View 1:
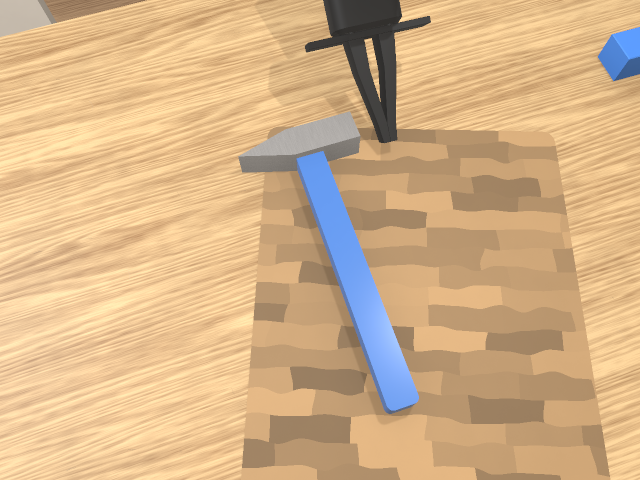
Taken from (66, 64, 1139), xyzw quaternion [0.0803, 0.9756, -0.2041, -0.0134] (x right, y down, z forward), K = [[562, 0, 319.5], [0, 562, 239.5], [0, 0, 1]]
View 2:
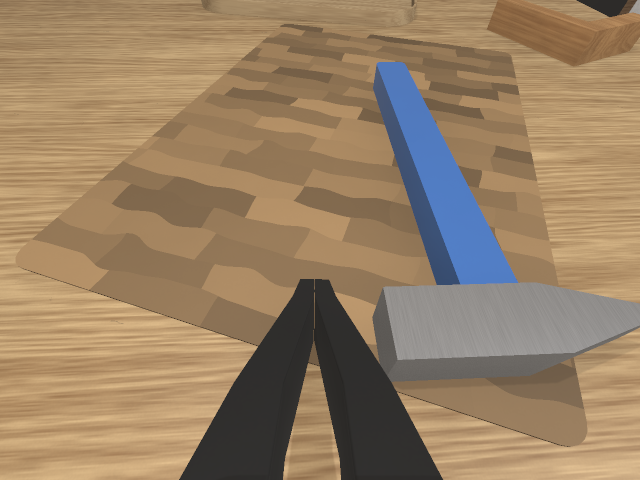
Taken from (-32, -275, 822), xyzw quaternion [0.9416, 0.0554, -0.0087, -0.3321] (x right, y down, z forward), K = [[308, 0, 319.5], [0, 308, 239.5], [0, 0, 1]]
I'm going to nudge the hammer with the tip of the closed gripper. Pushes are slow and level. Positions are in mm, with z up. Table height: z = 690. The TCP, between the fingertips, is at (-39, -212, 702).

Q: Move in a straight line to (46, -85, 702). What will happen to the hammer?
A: It slides, and turns clockwise by about 35° (seen from above).

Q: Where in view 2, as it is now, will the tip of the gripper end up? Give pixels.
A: (462, 145)

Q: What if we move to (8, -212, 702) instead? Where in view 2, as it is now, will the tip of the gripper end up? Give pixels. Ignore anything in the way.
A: (424, 311)

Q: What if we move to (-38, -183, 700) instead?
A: (324, 250)
